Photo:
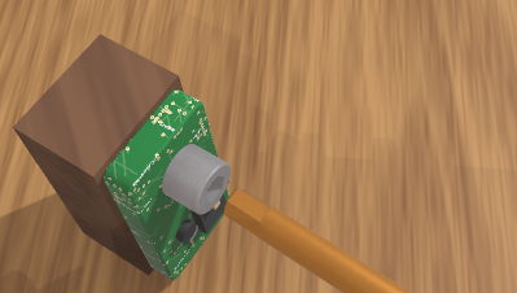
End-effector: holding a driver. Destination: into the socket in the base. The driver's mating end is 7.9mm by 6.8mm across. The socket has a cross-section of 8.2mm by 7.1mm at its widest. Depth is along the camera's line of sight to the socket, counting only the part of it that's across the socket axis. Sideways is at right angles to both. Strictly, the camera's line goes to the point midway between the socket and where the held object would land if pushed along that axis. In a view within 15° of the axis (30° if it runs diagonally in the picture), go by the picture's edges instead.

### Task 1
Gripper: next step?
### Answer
Swing the driver's back end 2° toward the top of the picture, pivoting on its tip. Turn it 3° anticlockwise, as seen from its back end. Move the driver 3 mm away from the viewer. Then push it straight in.
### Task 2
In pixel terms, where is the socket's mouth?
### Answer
(214, 189)
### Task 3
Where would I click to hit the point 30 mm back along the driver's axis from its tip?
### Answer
(340, 269)
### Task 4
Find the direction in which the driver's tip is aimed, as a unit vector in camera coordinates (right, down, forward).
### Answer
[-0.82, -0.44, 0.37]
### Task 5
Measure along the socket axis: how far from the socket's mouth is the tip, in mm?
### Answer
6 mm
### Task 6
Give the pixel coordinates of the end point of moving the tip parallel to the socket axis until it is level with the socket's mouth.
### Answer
(210, 188)
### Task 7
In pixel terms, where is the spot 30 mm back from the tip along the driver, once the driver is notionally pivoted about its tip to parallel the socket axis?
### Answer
(342, 265)
